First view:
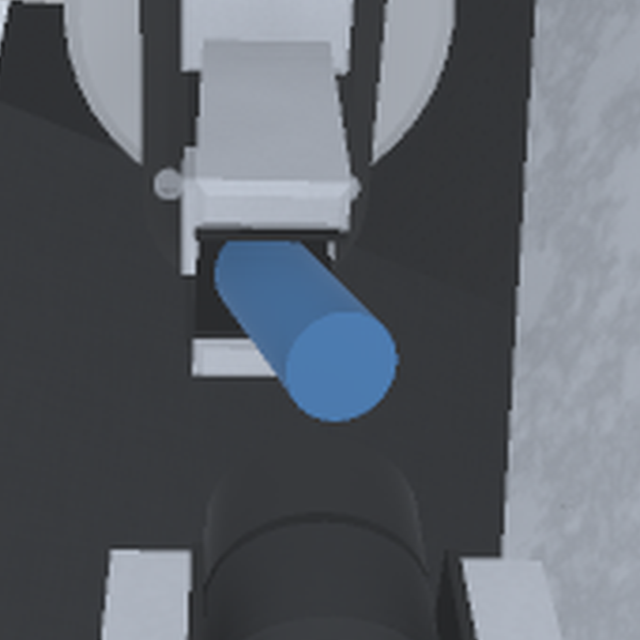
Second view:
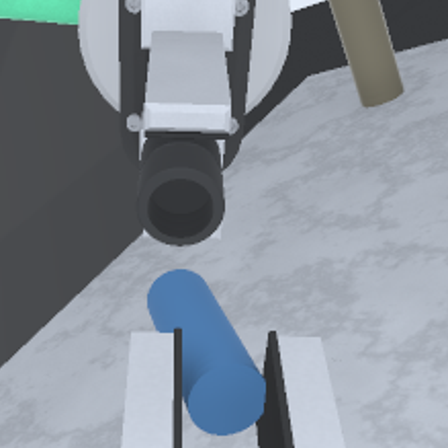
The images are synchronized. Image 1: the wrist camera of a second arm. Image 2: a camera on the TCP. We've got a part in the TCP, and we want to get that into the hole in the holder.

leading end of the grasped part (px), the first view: x=341, y=367
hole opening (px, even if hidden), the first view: x=311, y=519
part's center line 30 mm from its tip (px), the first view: x=270, y=282
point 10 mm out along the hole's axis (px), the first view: x=306, y=453
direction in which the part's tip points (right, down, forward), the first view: [0.19, 0.46, -0.87]
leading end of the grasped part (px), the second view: x=178, y=299
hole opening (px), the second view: x=180, y=209
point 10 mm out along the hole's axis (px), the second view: x=180, y=235
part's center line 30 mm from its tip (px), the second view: x=219, y=383
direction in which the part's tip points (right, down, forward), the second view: [-0.18, -0.44, 0.88]
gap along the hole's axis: 2.50 cm
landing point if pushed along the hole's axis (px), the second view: x=179, y=226
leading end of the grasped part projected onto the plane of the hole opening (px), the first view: x=358, y=519
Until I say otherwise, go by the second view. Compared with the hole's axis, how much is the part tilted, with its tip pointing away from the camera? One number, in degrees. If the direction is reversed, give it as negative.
+12.1
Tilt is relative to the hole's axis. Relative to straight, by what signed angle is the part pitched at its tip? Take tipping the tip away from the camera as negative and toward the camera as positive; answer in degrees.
-12.1°
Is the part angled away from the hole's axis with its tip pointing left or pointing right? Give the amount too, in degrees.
left, 11.7°
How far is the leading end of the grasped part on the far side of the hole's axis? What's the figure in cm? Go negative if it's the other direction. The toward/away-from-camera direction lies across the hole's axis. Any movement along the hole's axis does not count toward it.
+0.40
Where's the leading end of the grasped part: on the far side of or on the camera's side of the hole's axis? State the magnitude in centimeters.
far side, 0.40 cm
